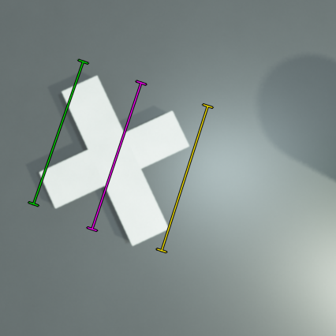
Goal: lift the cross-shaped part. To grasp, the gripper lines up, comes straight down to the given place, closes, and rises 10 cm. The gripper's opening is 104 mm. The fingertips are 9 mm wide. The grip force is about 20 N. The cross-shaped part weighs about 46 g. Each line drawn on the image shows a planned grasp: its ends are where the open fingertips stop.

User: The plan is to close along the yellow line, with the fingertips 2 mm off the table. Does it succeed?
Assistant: No.
